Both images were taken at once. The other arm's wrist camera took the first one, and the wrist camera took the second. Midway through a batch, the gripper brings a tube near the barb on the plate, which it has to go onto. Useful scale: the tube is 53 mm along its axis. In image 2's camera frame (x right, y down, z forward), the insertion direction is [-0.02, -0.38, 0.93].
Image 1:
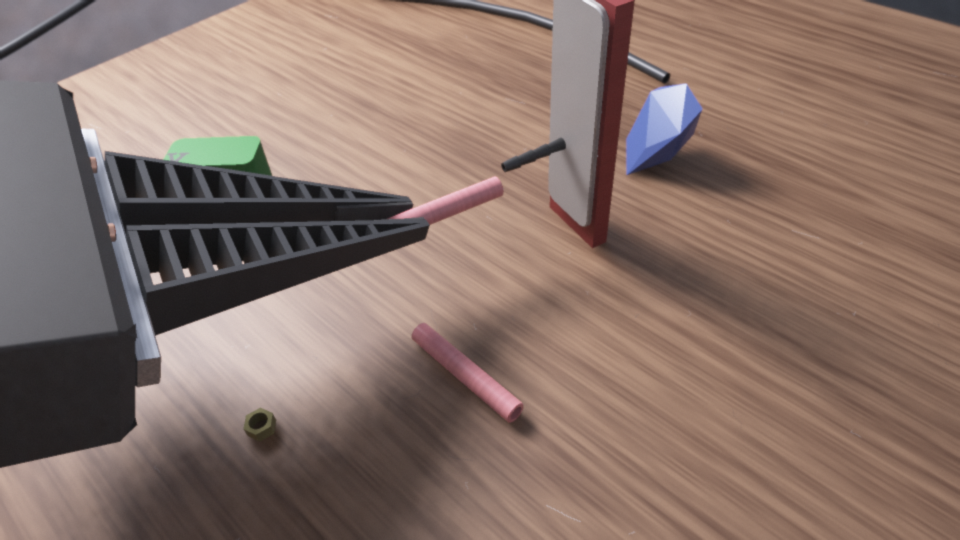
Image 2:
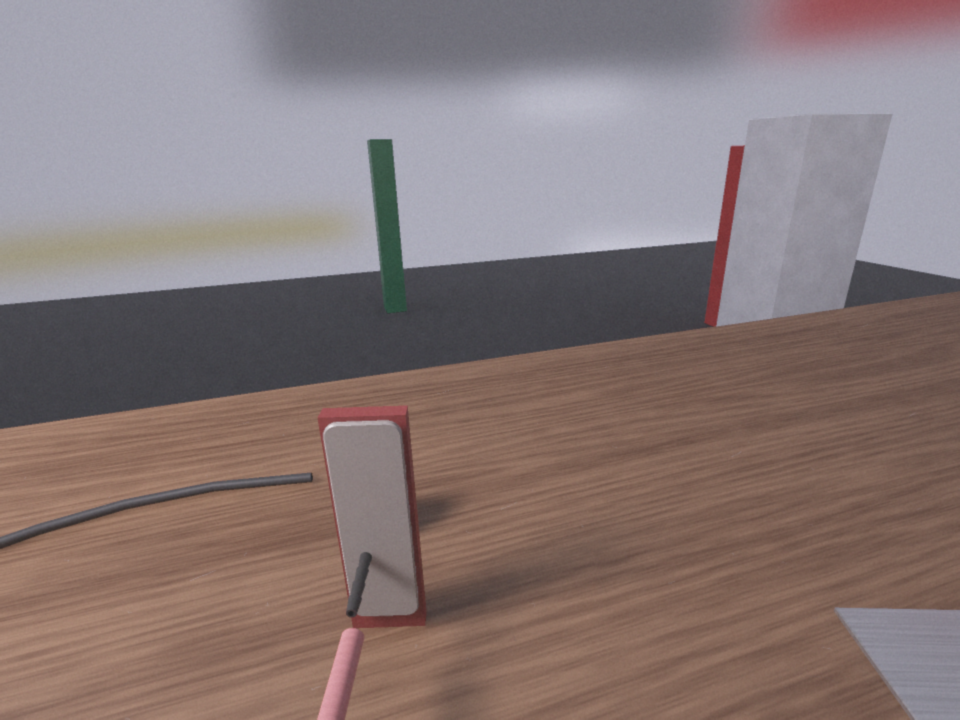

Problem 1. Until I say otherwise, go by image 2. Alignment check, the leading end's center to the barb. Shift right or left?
Left

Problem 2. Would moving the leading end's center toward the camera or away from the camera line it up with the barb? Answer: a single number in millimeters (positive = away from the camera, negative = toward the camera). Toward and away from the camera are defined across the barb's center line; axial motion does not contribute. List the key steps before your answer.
Image 2: leading end at [353, 635], barb at [351, 613]
Image 1: leading end at [498, 186], barb at [503, 167]
Let g be the gap along the axis, d the offset away from image 2's camera, and s the offset to the right in image 2
s ≈ 2.7 mm
In image 2 it looks 7.0 mm out along the axis: 0.76 g + 0.65 d - 0.01 s = 7.0
In image 1 it looks 6.2 mm across the axis (down is positive): 0.51 d + 0.86 s = 6.2
Solving: g = 2.7 mm, d = 7.6 mm
=> -7.6
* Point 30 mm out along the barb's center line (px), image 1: [437, 194]
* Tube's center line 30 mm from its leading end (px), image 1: [432, 212]
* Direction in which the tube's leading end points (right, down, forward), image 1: [0.87, -0.38, 0.31]
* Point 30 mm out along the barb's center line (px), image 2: [330, 694]
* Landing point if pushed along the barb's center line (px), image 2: [355, 629]
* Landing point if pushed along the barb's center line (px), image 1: [504, 183]
